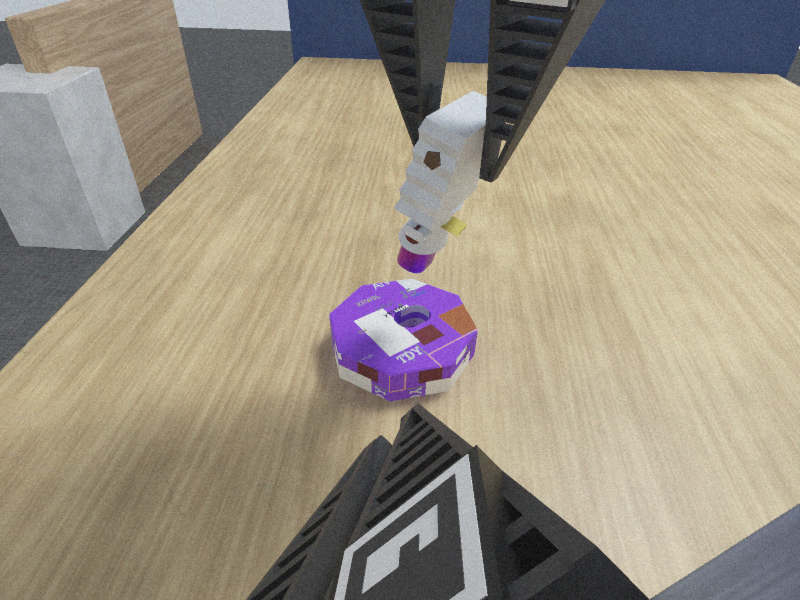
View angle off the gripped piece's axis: 53 deg
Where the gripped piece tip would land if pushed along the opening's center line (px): [412, 320]
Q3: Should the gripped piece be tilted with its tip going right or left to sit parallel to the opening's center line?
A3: Right
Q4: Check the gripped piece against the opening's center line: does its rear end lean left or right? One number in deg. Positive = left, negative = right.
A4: -14
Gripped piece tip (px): [414, 260]
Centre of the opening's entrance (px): [412, 316]
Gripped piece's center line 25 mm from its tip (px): [433, 210]
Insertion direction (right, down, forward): [-0.02, 0.79, 0.61]
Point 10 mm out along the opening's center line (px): [413, 298]
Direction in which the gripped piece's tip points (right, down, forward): [-0.26, 0.69, 0.67]
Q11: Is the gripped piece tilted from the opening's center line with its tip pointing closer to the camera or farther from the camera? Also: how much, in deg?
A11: 5 deg farther
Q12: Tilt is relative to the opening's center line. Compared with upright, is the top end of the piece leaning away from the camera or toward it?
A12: toward
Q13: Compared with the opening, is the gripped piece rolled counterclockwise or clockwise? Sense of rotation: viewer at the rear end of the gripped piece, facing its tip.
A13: Counterclockwise
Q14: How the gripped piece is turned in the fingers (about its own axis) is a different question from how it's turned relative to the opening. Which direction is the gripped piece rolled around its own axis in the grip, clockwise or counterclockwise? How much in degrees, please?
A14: 7 deg counterclockwise
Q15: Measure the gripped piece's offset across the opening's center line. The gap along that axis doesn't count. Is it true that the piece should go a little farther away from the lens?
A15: Yes
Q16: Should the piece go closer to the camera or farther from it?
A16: Farther
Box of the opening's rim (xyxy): [393, 304, 431, 327]
